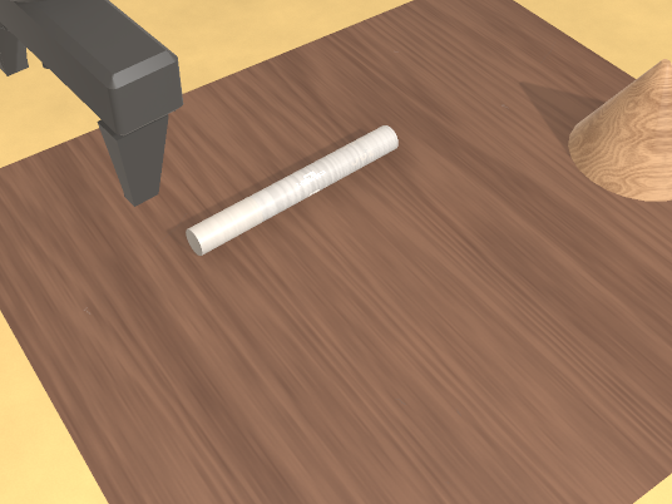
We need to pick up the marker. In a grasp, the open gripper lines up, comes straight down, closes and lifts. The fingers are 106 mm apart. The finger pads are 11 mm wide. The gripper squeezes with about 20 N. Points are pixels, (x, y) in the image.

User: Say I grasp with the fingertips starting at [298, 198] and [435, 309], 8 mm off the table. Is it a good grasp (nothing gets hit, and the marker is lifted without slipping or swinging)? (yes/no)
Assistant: no
